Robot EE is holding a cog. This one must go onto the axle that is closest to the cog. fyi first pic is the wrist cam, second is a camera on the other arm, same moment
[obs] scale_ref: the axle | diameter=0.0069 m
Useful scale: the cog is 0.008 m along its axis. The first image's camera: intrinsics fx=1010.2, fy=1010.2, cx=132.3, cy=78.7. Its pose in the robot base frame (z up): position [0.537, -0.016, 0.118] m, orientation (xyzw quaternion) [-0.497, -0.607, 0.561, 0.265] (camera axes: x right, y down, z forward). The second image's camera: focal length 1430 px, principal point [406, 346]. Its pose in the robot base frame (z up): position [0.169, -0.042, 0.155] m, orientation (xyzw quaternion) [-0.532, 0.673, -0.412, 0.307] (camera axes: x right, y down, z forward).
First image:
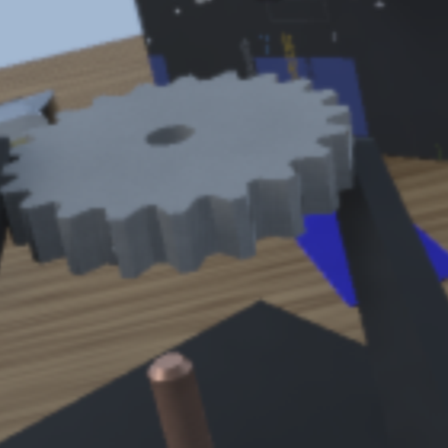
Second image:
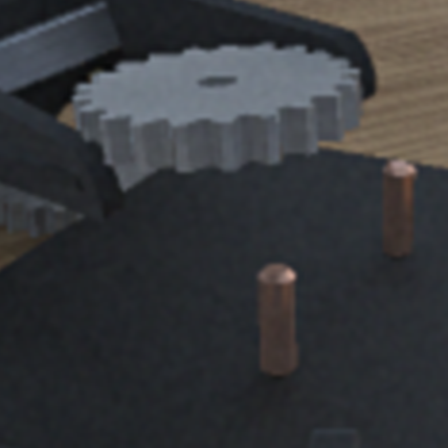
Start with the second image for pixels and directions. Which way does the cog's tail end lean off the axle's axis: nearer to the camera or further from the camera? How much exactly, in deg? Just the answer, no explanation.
2 deg further
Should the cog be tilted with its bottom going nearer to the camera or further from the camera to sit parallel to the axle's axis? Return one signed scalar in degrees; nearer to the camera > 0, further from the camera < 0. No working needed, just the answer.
-2
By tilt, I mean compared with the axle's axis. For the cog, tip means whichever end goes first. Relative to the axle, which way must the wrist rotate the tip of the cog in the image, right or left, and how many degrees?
Left, 4 degrees
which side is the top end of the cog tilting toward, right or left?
left
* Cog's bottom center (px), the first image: [179, 186]
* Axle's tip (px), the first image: [168, 361]
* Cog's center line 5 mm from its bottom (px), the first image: [173, 154]
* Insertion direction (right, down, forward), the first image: [0.24, 0.94, 0.23]
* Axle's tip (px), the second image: [276, 269]
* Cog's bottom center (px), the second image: [222, 125]
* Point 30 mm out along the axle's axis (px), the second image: [273, 116]
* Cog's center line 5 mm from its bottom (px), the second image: [219, 98]
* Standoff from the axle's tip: 29 mm
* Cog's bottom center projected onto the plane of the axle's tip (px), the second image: [227, 272]
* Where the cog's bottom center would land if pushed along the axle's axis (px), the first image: [222, 363]
